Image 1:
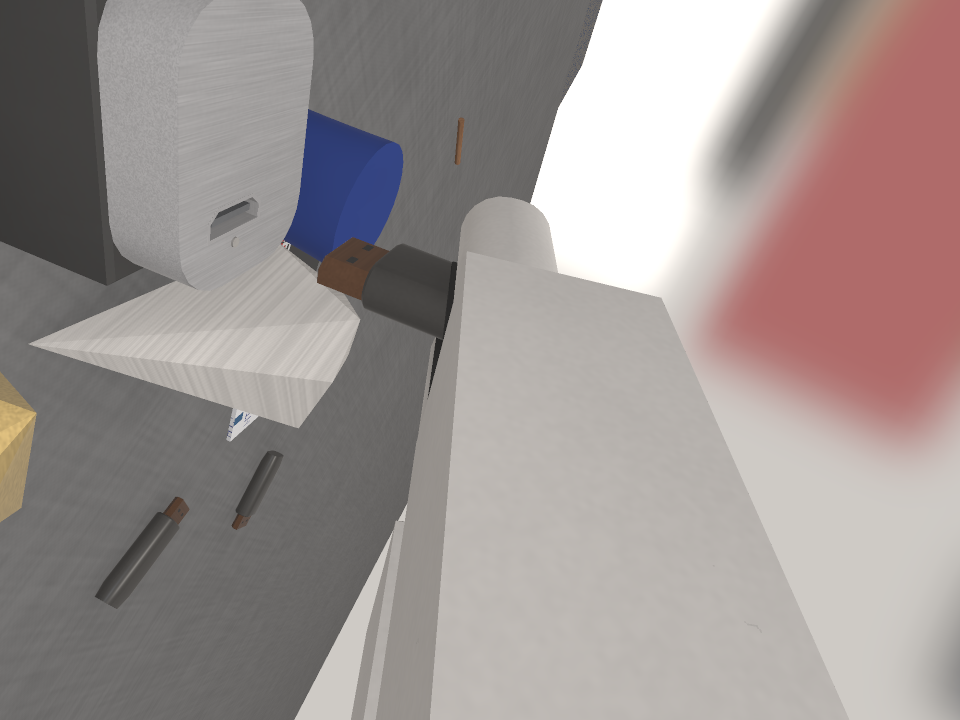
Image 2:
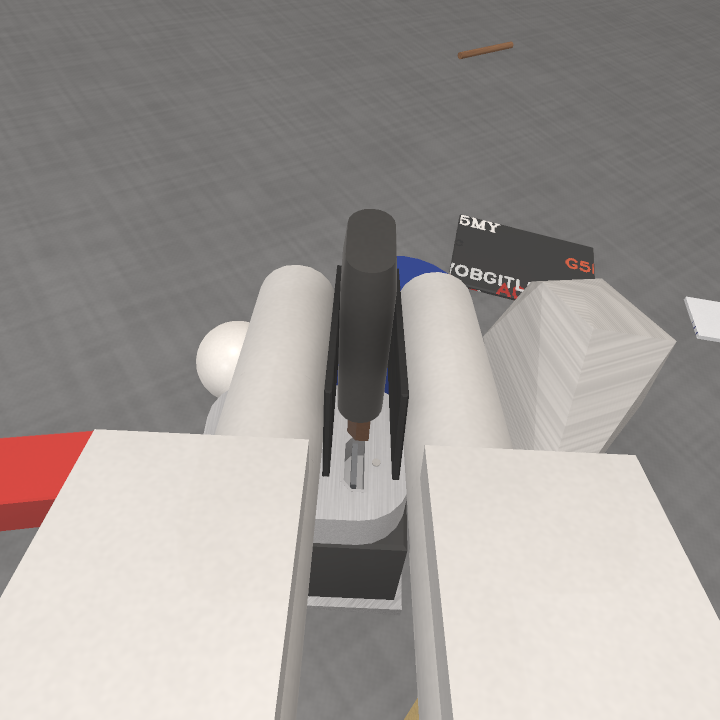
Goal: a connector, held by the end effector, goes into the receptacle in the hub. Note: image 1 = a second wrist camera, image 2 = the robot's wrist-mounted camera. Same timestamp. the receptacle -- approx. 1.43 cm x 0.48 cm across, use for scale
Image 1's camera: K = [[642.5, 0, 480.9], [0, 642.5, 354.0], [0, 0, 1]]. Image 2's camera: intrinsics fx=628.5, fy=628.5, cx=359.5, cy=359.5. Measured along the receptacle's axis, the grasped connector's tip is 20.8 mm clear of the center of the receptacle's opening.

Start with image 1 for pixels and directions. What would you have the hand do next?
It's lined up and straight, so guide it straight in.
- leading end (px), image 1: (337, 256)
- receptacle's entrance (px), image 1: (235, 216)
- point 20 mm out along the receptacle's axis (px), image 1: (333, 254)
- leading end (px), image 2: (358, 413)
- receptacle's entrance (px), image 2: (354, 461)
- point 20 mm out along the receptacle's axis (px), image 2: (358, 415)
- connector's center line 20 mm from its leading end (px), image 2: (363, 353)
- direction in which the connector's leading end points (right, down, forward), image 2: [-0.04, 0.63, 0.78]
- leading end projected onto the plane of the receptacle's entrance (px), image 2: (354, 462)
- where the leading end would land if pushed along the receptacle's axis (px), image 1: (235, 216)
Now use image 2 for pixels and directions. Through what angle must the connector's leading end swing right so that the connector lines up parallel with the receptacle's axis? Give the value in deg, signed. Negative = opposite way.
0
